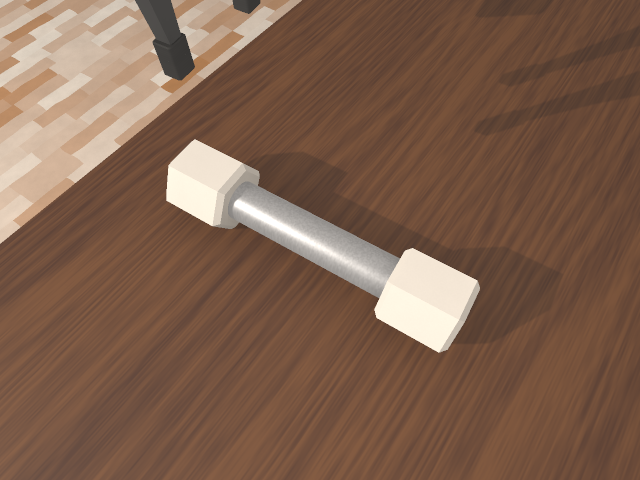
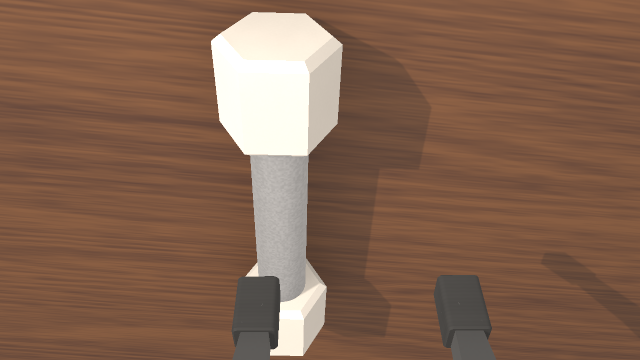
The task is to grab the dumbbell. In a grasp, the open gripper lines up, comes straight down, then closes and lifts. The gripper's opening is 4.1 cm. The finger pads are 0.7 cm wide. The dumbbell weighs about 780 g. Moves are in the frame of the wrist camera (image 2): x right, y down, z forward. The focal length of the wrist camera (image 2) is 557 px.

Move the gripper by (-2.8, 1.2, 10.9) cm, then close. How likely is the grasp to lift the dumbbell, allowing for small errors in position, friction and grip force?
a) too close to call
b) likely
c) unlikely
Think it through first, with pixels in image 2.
Open fingertips: (236, 266) and (325, 265)
Their height above the table: 3.5 cm
Way in: clear.
Between the pads: nothing. They close 0.3 cm short of it.
Answer: c
